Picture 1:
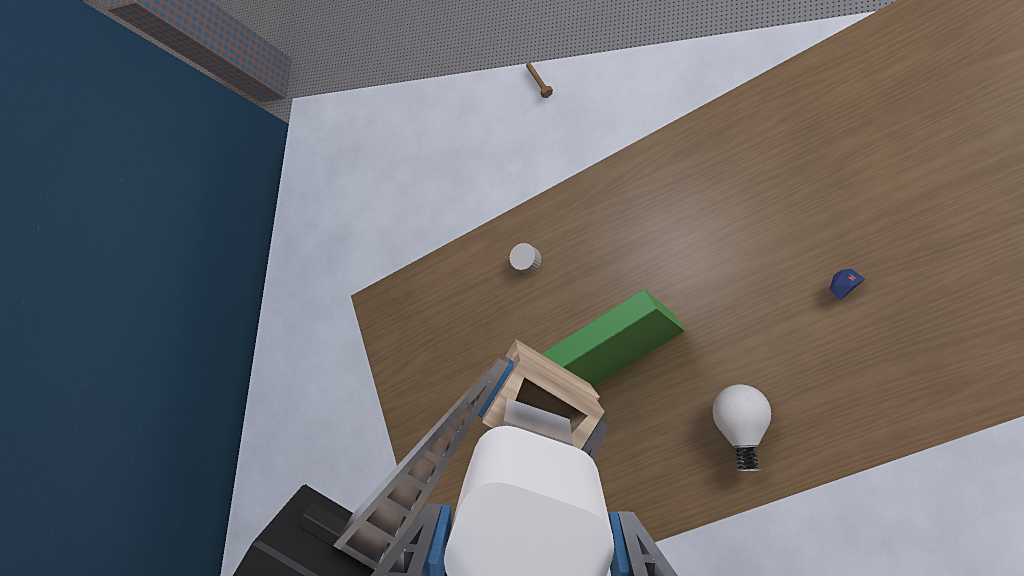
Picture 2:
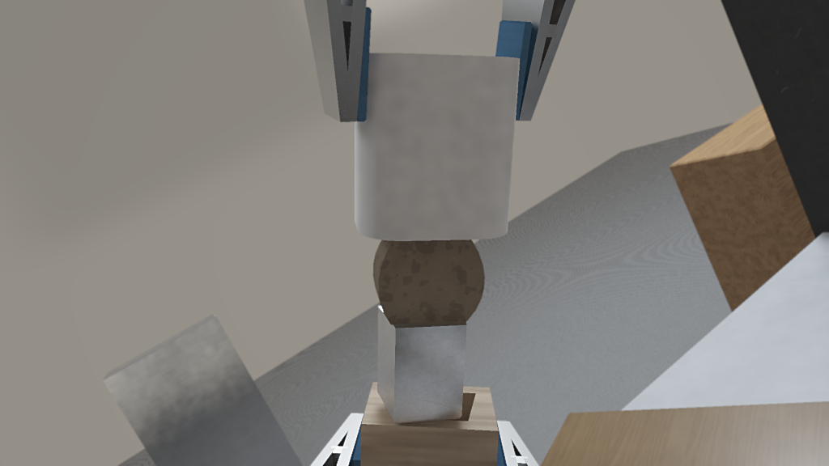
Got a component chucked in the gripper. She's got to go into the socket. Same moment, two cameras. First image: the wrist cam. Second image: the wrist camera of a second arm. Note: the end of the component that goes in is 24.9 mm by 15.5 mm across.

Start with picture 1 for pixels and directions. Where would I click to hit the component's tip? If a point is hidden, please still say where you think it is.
[531, 426]
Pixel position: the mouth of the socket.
[543, 416]
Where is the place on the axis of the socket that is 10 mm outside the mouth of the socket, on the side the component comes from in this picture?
[545, 422]
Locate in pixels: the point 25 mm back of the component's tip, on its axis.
[531, 449]
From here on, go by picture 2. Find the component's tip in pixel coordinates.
[422, 406]
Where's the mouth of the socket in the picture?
[430, 404]
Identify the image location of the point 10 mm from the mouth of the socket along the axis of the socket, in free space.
[431, 372]
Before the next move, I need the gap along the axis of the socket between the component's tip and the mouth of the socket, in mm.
2
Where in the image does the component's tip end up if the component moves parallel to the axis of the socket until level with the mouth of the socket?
[422, 412]
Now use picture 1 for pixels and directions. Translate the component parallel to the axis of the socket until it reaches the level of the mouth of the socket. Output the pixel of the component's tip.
[531, 425]
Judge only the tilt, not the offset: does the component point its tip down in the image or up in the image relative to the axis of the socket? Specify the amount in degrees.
5° up
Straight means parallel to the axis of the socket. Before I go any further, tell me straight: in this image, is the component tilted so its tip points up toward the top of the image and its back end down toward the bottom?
Yes
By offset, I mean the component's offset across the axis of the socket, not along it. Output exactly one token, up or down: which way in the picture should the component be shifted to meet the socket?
up
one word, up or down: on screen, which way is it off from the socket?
down
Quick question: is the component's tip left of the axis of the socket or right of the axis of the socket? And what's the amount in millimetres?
5 mm left
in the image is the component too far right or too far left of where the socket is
too far left
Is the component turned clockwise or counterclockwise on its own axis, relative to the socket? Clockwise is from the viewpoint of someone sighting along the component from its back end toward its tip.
Counterclockwise
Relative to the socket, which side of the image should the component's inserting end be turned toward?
Left
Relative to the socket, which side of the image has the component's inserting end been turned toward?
Right
